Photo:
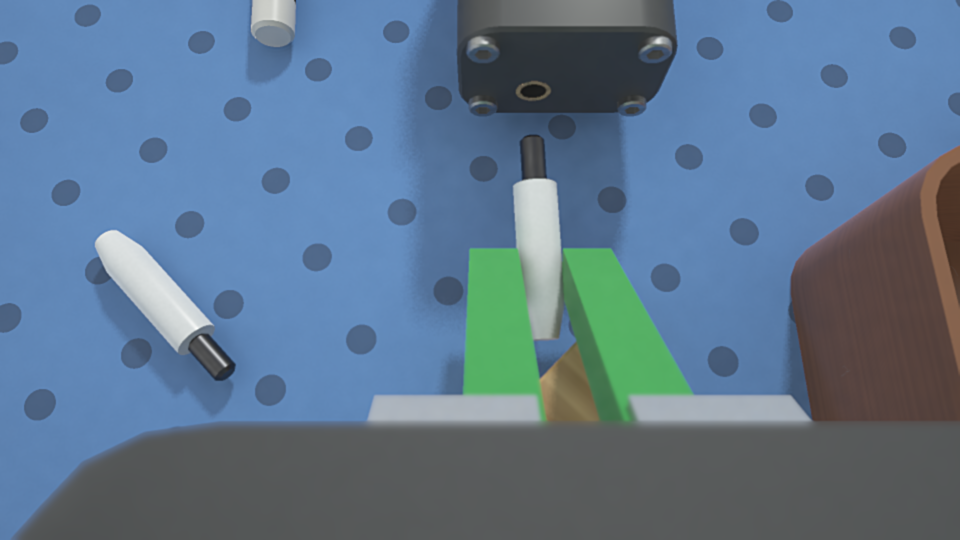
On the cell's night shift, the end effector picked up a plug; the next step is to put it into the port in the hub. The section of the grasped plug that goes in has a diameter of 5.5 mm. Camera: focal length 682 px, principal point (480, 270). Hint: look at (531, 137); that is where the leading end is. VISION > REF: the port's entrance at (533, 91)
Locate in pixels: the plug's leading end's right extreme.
(540, 136)
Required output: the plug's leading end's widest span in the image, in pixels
17 px
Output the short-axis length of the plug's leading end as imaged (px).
6 px
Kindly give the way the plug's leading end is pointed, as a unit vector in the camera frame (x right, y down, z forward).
[-0.05, -0.98, 0.17]
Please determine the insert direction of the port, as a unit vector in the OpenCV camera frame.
[0.00, -0.96, 0.29]
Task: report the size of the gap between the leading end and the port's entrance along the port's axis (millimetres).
11.6 mm
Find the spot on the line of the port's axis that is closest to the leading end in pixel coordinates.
(534, 137)
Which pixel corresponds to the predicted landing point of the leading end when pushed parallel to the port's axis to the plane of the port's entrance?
(530, 91)
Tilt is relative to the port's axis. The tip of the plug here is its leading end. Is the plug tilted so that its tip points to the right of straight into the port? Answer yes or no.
no
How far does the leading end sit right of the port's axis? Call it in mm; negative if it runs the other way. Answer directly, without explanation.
-0.6
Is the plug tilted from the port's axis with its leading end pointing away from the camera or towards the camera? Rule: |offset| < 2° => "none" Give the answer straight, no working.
towards
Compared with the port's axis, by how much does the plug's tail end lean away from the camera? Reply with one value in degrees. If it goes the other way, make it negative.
7
